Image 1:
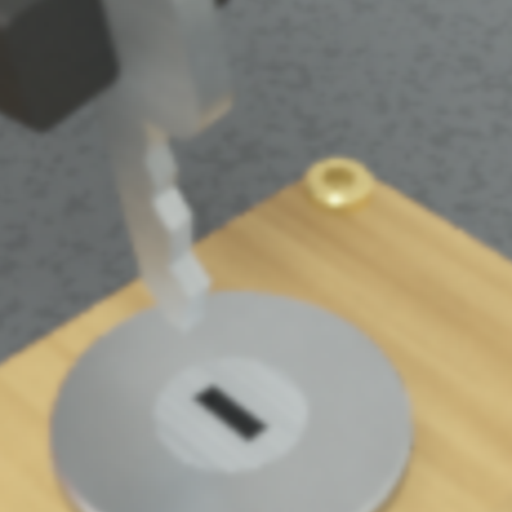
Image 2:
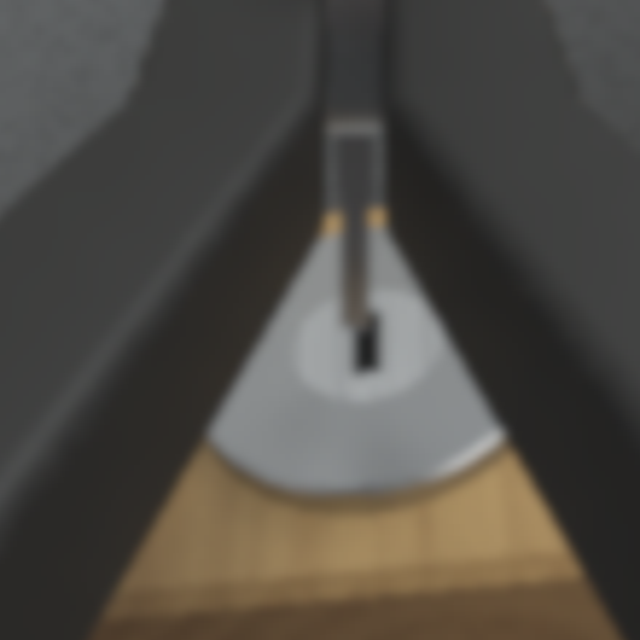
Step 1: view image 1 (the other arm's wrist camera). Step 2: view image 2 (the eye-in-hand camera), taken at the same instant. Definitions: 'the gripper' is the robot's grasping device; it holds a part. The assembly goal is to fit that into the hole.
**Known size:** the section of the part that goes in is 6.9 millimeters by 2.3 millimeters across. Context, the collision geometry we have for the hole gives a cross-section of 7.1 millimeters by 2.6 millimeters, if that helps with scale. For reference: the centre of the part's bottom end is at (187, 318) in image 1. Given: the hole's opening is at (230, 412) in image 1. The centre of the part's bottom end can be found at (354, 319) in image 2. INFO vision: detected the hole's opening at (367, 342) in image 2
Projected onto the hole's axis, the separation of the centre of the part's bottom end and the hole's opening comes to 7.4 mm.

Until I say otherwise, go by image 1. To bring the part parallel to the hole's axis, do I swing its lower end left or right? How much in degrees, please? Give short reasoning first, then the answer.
Lower end at (187, 318)
30 mm back along its center line: (114, 44)
If it were straight, that would be at (173, 25)
The difference has a component of 58.6 px left
At about 13.17 px/mm, that's 58.6 / 13.17 = 4.4 mm
Its tail end leans asin(4.4 / 30) = 8° that way, so its lower end points right
Final answer: left, 8°
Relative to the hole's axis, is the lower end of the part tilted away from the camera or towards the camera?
away
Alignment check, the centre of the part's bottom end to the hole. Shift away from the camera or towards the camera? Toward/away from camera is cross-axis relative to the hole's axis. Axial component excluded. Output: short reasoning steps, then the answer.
Image 1: lower end at (187, 318), hole at (230, 412)
Image 2: lower end at (354, 319), hole at (367, 342)
Let g be the gap along the axis, d the offset away from image 1's camera, and s the offset to the right in image 1
s ≈ -3.3 mm
In image 1 it looks 7.8 mm out along the axis: 0.7 g + 0.71 d + 0.01 s = 7.8
In image 2 it looks 2.0 mm out along the axis: 0.72 g - 0.45 d + 0.52 s = 2.0
Solving: g = 7.5 mm, d = 3.7 mm
Final answer: towards
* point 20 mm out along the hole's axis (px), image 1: (224, 230)
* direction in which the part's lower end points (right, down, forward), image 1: [0.17, 0.83, 0.53]
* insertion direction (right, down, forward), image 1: [0.02, 0.87, 0.49]
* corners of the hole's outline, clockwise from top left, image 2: (352, 314), (381, 311), (382, 372), (351, 375)
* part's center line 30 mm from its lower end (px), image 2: (354, 7)
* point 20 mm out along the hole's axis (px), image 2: (330, 155)
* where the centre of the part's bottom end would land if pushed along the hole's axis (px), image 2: (368, 386)
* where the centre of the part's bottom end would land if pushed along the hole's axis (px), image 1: (190, 383)
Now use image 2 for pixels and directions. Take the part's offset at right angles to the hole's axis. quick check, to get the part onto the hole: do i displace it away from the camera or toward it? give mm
away from the camera, 4.9 mm
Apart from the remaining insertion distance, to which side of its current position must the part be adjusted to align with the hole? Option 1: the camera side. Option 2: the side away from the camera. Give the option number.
2
